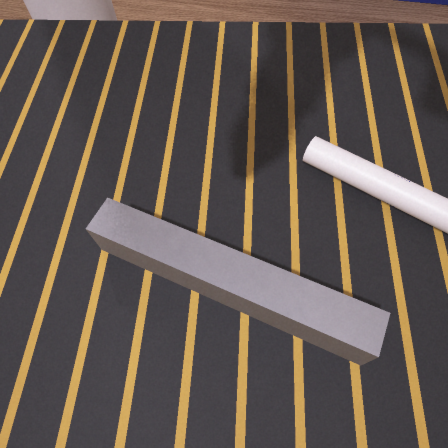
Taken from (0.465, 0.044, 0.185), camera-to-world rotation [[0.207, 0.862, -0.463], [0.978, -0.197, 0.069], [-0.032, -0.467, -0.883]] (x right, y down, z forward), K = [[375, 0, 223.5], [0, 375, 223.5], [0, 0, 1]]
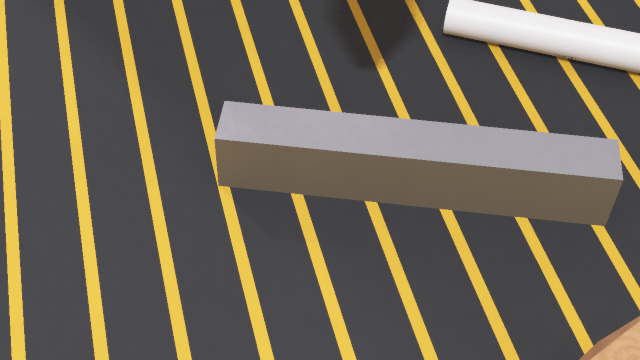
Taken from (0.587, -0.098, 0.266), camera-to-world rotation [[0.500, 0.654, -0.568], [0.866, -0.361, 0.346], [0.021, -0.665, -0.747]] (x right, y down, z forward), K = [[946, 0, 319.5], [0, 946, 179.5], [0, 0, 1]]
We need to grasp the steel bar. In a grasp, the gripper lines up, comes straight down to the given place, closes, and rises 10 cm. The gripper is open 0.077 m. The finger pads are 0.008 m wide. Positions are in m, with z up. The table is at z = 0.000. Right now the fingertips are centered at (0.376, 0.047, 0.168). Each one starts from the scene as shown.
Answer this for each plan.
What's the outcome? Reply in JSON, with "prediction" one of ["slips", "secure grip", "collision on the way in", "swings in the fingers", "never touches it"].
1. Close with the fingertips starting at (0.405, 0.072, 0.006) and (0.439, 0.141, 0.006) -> {"prediction": "collision on the way in"}
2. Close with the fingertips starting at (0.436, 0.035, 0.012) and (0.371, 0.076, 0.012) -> {"prediction": "secure grip"}
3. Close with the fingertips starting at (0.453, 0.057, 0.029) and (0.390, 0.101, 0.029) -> {"prediction": "never touches it"}
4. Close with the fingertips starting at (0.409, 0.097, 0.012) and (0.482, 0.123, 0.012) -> {"prediction": "slips"}
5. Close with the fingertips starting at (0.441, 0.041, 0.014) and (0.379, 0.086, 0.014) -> {"prediction": "secure grip"}
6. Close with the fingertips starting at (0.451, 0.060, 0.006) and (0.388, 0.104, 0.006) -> {"prediction": "secure grip"}
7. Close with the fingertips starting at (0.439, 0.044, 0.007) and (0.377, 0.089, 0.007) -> {"prediction": "secure grip"}
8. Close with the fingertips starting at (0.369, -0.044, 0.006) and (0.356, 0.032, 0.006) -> {"prediction": "slips"}
